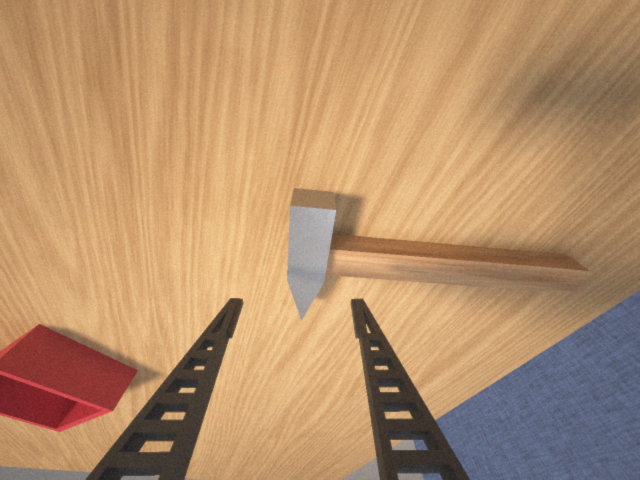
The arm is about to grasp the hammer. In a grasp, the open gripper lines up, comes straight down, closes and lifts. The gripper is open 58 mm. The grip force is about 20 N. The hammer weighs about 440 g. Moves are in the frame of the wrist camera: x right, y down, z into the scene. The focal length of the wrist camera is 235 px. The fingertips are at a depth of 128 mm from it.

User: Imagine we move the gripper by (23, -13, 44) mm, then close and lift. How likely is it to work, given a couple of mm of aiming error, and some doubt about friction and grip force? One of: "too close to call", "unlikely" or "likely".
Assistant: unlikely

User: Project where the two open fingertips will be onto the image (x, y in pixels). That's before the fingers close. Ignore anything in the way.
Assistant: (295, 266) and (374, 267)

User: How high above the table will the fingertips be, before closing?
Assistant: 12 mm

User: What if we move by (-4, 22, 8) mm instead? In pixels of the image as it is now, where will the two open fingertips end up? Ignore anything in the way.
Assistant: (241, 335) and (341, 335)

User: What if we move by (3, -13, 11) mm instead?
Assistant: (255, 273) and (353, 274)

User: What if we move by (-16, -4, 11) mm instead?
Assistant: (222, 289) and (321, 290)

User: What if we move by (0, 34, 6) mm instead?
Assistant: (246, 356) and (349, 356)

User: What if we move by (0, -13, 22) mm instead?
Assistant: (254, 270) and (346, 271)

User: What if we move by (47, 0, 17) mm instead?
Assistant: (329, 293) and (423, 293)

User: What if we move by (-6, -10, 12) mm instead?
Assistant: (240, 277) and (337, 278)

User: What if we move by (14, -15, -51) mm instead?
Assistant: (234, 294) and (412, 295)
